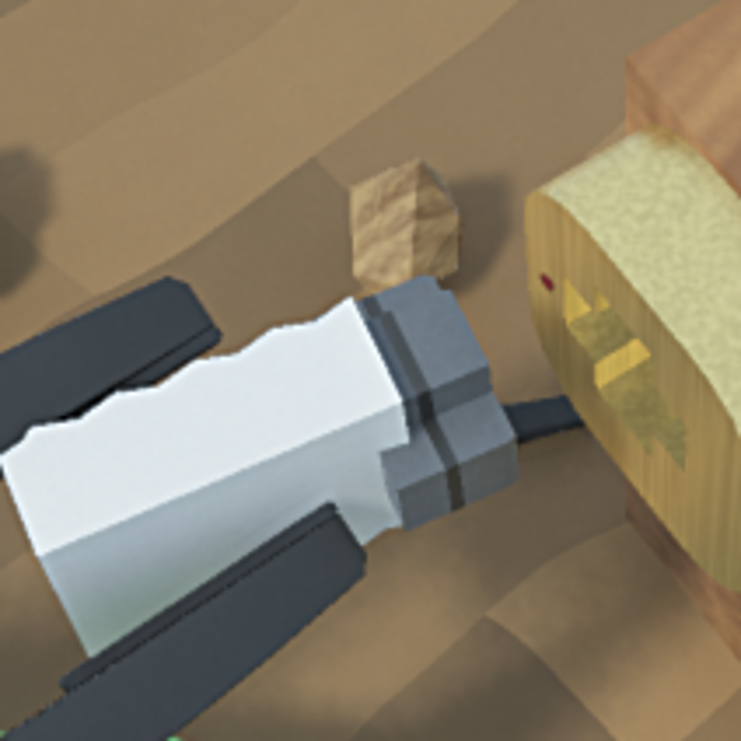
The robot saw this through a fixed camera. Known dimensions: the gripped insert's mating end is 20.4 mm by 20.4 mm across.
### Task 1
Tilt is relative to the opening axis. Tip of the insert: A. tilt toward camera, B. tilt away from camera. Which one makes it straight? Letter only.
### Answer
B
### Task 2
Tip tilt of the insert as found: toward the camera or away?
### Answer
As found, the tip is tilted 5° toward the camera.
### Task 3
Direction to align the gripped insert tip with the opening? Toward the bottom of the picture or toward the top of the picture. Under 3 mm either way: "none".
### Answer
down
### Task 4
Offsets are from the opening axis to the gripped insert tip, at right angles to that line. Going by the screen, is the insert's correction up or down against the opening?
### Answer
The correction is down on the screen.
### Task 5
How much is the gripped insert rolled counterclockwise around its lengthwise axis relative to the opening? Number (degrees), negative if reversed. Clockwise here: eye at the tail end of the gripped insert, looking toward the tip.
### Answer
0
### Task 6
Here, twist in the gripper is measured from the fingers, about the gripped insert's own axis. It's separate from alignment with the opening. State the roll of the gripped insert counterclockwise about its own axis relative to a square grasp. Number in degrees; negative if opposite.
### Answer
26
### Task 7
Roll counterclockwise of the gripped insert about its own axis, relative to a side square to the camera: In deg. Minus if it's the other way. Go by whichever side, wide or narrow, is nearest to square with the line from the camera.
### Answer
27
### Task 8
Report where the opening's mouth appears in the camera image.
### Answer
[624, 374]
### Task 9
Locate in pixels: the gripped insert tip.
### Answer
[476, 375]
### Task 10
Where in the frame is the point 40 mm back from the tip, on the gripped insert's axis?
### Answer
[87, 541]
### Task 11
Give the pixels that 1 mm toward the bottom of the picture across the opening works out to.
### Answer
10.1
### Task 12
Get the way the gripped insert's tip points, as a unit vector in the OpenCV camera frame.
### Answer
[0.89, -0.38, 0.24]
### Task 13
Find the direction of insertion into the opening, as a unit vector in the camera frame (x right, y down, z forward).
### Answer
[0.81, -0.49, 0.32]
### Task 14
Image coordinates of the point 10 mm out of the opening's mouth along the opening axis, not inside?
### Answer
[541, 426]
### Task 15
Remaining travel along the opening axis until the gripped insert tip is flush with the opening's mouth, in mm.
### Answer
12.7 mm
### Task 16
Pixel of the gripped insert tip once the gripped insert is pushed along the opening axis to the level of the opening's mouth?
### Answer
[583, 310]
